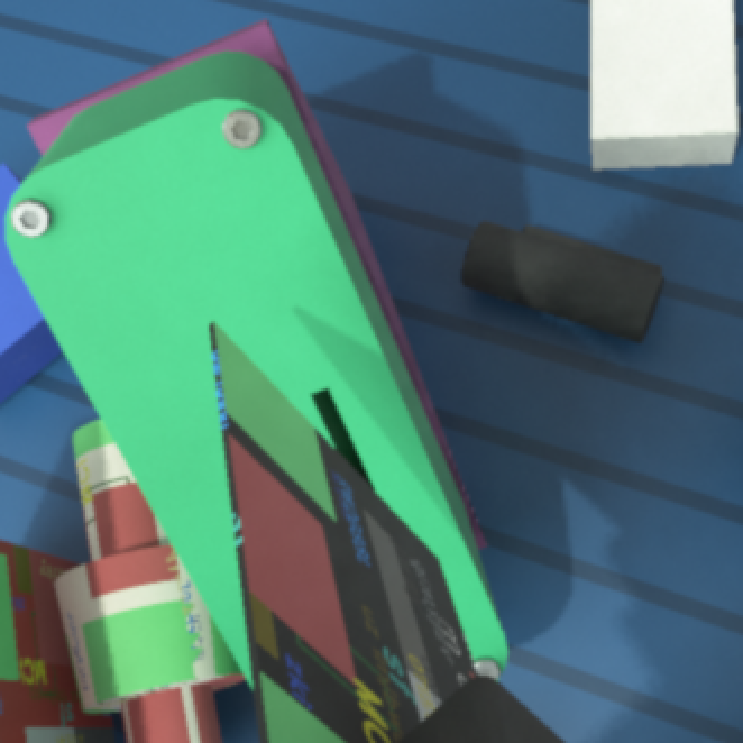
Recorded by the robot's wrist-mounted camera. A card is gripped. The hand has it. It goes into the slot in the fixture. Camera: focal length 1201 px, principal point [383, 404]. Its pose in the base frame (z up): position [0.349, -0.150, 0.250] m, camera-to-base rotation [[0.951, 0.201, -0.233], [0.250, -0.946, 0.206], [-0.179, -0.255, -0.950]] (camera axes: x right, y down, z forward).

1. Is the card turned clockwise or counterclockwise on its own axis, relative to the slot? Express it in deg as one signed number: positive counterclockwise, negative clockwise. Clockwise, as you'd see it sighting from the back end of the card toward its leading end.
14

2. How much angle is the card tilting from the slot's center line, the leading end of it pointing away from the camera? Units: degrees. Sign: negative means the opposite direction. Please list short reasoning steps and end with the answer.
If it were straight, the card would be seen about 26° from end-on
It's seen about 36° from end-on
Its back end leans 36 - 26 = 10° farther from the camera, so its leading end points closer to the camera
Answer: -10

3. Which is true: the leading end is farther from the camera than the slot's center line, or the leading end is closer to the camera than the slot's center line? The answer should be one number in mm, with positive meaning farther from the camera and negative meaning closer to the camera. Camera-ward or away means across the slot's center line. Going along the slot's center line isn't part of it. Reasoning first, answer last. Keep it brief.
Leading end at [333, 450], slot at [386, 536]
Gap along the axis ≈ 15.7 mm
Pushed straight in, it lands at [327, 405]
Its miss has a component of 138.7 px closer to the camera
Scale that way ≈ 5.64 px/mm
Offset = 138.7 / 5.64 = 24.6 mm
Answer: -24.6

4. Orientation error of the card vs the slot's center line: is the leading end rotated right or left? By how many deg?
Left, 4°

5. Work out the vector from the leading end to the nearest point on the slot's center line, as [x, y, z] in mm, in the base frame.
[10.4, -15.7, -16.9]

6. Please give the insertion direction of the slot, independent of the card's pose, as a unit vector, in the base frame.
[-0.38, 0.55, -0.74]

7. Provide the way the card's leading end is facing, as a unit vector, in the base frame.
[-0.47, 0.63, -0.62]

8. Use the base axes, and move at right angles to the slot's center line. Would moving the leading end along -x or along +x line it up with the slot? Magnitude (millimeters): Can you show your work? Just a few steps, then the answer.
Move right ≈ 6.0 mm, along [0.90, 0.39, -0.17]
Move farther from the camera ≈ 24.6 mm, along [0.20, -0.73, -0.65]
x: 6.0 × 0.9 + 24.6 × 0.2 = 10.3 mm
Answer: +x, 10.3 mm
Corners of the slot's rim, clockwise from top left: [310, 394], [328, 387], [454, 662], [438, 669]
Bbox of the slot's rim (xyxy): [310, 387, 454, 669]
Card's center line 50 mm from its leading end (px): [400, 715]
